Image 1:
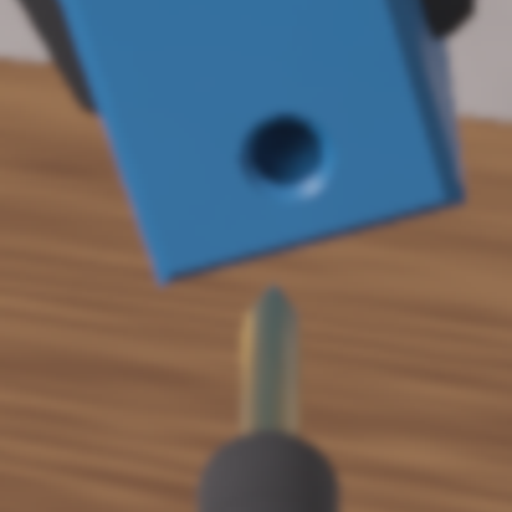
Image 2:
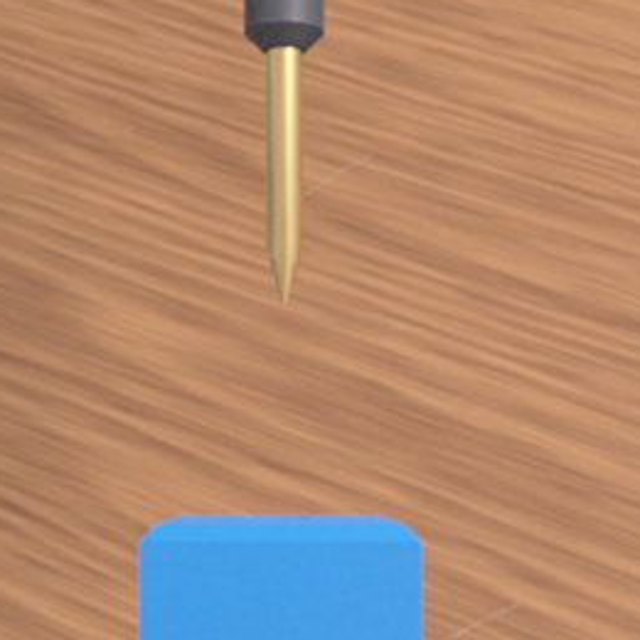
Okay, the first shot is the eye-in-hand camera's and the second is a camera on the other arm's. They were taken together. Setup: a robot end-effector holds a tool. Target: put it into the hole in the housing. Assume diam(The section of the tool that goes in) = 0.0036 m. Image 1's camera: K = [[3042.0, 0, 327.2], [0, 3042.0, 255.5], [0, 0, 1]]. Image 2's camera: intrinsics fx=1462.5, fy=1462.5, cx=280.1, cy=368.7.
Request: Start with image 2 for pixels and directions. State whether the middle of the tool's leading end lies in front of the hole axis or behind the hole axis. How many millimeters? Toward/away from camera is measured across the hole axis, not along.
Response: 0.0 mm
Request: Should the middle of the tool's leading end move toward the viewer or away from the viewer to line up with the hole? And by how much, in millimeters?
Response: 0.0 mm
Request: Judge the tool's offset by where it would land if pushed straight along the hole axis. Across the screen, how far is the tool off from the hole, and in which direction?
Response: 0.8 mm to the right
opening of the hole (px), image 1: (287, 157)
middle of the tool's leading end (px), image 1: (273, 287)
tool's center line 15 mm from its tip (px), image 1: (271, 393)
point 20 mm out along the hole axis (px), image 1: (285, 275)
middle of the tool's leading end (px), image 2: (284, 302)
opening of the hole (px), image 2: (276, 517)
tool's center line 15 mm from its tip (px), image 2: (284, 154)
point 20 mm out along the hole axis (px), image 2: (276, 316)
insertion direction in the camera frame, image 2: [0.00, 1.00, -0.08]
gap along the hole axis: 21.4 mm
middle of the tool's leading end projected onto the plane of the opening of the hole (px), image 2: (284, 517)
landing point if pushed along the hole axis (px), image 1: (276, 160)
